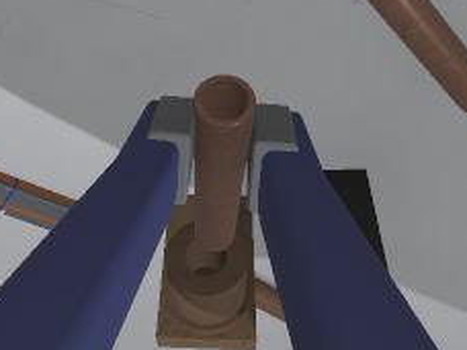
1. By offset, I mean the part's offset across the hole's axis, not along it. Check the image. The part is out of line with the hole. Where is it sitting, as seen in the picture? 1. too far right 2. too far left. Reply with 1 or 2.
1

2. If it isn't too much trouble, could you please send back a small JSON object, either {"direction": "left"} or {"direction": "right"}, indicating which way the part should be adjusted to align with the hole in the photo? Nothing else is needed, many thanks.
{"direction": "left"}

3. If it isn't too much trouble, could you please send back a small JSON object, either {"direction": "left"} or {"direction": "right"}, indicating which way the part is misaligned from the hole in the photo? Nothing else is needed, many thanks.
{"direction": "right"}

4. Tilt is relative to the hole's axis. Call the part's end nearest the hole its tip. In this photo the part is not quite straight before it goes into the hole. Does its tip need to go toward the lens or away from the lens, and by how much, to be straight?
Toward the lens, 13°

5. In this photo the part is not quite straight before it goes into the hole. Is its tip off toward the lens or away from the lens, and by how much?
Away from the lens, 13°

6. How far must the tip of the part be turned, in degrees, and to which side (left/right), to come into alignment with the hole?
2 degrees, right
